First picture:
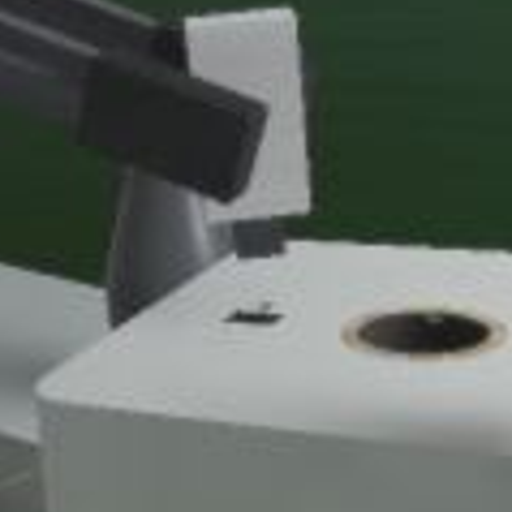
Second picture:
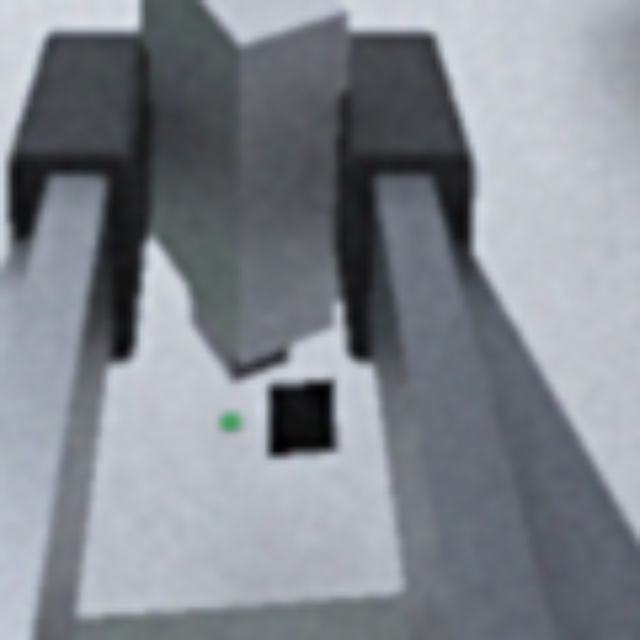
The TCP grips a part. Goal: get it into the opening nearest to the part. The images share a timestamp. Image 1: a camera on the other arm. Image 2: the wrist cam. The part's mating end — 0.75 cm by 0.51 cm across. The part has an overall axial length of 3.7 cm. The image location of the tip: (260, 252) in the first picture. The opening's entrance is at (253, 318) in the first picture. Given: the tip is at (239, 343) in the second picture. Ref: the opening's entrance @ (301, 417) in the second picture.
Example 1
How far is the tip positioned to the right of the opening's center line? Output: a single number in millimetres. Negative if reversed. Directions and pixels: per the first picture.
+1.5

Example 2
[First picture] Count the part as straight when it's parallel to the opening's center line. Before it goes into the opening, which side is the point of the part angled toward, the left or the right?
It's angled toward the right.

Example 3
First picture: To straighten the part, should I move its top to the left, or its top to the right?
Top to the right

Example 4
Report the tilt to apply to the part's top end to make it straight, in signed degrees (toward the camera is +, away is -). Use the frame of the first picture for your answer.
-7°

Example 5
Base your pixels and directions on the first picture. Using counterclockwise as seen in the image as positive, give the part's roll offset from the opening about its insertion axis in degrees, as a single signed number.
27

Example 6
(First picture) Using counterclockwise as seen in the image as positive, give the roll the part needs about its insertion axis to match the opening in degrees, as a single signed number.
-27

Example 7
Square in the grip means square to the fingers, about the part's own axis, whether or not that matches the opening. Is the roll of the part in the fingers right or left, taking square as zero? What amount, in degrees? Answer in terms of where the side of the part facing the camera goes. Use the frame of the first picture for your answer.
right, 27°

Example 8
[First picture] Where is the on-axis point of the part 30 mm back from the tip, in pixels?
(242, 62)

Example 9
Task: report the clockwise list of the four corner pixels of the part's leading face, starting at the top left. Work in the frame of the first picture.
(234, 249), (282, 243), (286, 255), (237, 261)

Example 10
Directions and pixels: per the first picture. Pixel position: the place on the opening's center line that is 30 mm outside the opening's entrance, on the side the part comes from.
(244, 124)

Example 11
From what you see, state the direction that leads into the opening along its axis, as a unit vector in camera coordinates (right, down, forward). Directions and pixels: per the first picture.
[0.06, 0.97, 0.23]

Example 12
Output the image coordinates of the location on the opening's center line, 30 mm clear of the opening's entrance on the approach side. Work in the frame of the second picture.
(257, 142)

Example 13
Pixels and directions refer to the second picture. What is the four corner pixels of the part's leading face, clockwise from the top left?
(188, 324), (246, 302), (291, 364), (232, 386)

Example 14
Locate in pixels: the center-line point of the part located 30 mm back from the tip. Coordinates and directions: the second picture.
(238, 40)

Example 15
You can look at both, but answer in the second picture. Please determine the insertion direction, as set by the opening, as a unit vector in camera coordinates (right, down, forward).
[0.12, 0.80, 0.58]

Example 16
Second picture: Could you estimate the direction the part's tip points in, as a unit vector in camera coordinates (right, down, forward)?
[-0.01, 0.81, 0.58]

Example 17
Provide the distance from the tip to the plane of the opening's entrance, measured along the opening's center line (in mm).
9.4 mm

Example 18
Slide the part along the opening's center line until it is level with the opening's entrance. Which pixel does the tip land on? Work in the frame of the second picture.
(254, 421)

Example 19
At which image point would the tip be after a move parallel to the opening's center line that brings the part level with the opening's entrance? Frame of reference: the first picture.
(262, 310)

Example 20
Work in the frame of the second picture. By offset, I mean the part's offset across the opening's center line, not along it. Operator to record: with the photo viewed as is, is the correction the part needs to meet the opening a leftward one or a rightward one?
Rightward

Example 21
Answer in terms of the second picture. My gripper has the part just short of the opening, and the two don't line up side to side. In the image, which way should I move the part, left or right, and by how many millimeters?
Right, 3.8 mm

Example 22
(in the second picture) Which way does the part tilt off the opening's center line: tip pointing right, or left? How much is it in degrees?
left, 7°

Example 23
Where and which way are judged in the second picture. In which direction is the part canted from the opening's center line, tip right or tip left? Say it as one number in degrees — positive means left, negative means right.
+7
